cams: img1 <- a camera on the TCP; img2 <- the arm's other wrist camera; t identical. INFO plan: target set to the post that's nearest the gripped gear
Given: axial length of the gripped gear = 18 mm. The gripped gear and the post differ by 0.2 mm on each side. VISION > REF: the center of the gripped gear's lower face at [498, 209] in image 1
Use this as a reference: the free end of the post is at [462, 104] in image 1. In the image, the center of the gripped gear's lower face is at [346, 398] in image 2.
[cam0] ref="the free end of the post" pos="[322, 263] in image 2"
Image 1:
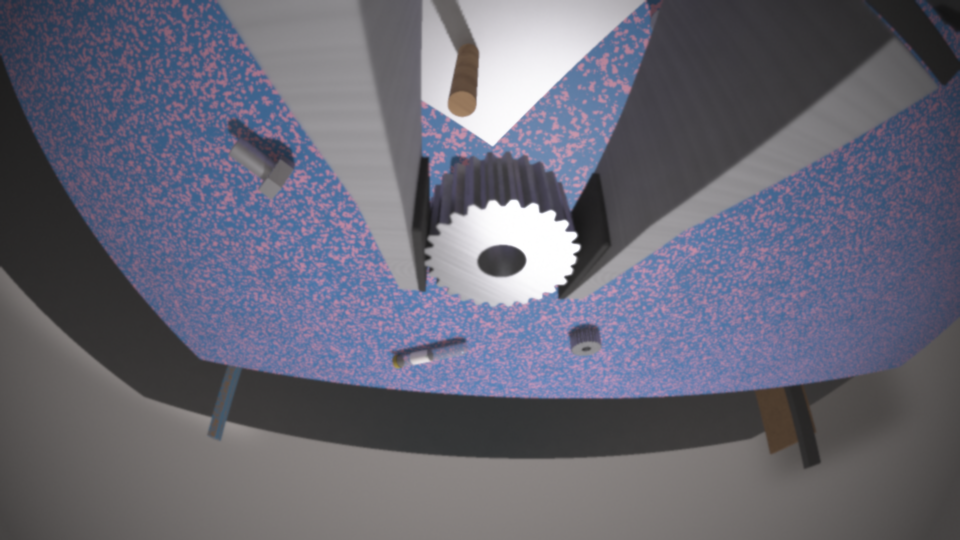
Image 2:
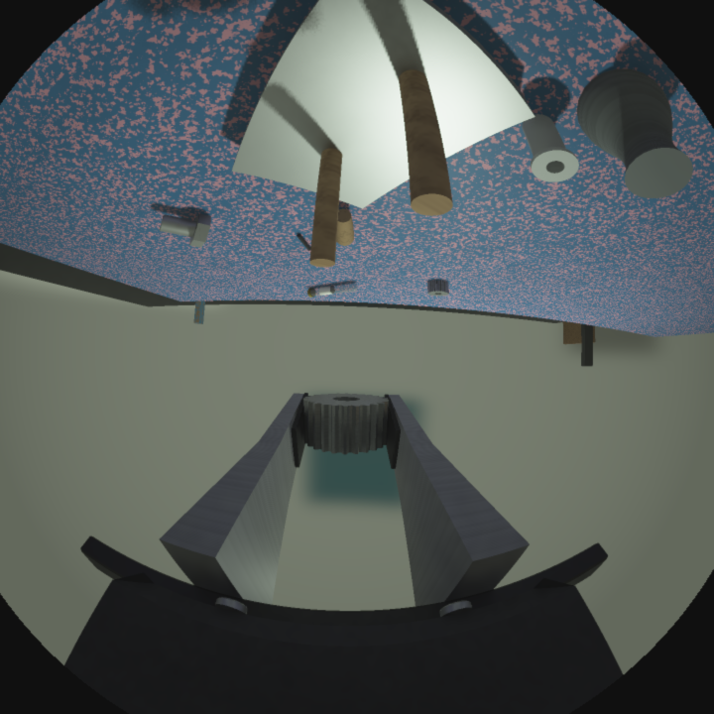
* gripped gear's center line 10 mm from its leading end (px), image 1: [500, 237]
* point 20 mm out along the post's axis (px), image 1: [458, 131]
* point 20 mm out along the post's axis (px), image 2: [319, 309]
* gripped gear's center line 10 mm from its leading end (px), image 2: [345, 422]
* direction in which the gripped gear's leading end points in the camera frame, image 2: [0.02, -1.00, 0.04]
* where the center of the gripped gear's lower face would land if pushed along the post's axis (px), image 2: [351, 264]
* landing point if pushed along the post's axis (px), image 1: [495, 110]

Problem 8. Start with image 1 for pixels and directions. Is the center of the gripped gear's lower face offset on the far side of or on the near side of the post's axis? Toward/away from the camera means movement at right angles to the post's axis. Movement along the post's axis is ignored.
far side

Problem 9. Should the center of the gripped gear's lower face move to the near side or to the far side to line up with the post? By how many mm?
near side, 2 mm

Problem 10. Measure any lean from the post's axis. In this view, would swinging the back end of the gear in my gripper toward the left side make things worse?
No
